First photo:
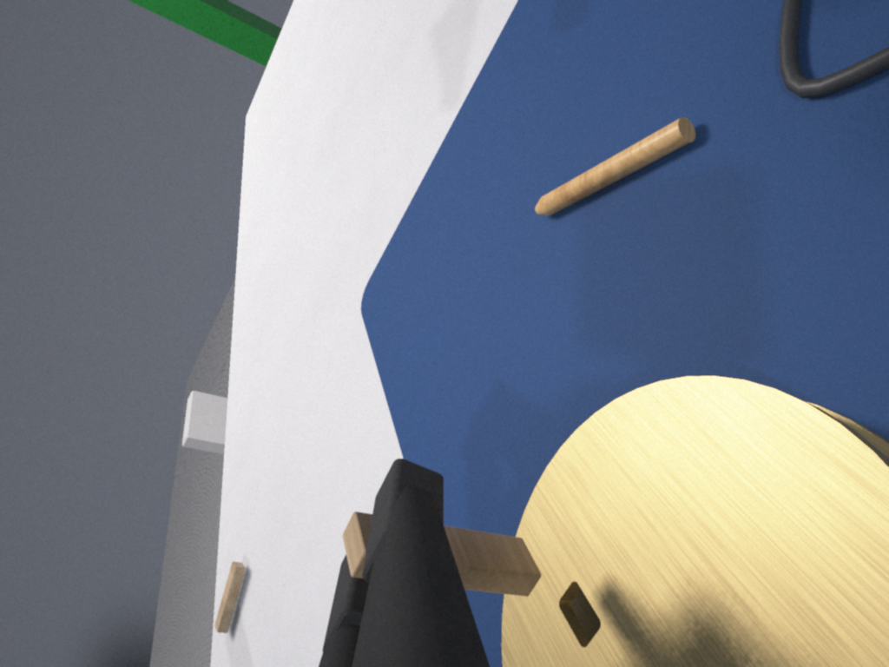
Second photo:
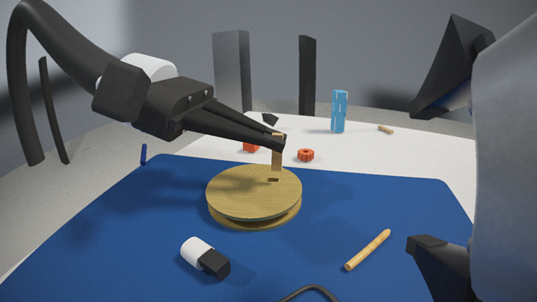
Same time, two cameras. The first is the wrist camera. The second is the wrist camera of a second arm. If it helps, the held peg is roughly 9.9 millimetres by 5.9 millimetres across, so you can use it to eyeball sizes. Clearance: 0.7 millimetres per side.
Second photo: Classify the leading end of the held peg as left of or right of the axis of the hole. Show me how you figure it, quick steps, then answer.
Tip at (276, 169), hole at (272, 179)
Gap along the axis ≈ 14.9 mm
Pushed straight in, it lands at (276, 183)
Its miss has a component of 4.0 px right
Scale that way ≈ 1.01 px/mm
Offset = 4.0 / 1.01 = 4.0 mm
So: right
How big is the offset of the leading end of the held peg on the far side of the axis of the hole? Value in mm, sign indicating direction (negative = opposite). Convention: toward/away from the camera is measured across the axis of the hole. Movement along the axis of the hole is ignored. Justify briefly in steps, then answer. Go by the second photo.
The second photo: tip at (276, 169), hole at (272, 179)
The first photo: tip at (525, 566), hole at (578, 613)
Let g be the gap along the axis, d the offset away from the second photo's camera, and s the offset to the right in the second photo
s ≈ 3.9 mm
In the second photo it looks 9.3 mm out along the axis: 0.85 g + 0.53 d - 0.01 s = 9.3
In the first photo it looks -7.4 mm across the axis (down is positive): 0.77 d - 0.63 s = -7.4
Solving: g = 15.0 mm, d = -6.4 mm
So: -6.4
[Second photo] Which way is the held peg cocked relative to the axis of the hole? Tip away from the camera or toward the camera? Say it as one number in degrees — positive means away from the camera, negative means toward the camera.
-1
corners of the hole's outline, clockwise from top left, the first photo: (574, 578), (603, 624), (583, 650), (556, 603)
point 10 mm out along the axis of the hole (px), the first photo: (540, 610)
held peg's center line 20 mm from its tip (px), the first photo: (434, 554)
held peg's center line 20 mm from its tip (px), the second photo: (277, 150)
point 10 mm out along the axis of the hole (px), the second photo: (272, 171)
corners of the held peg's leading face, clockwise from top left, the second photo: (271, 168), (282, 168), (281, 171), (271, 171)
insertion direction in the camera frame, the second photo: [0.03, 0.91, 0.41]
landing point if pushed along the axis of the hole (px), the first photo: (582, 574)
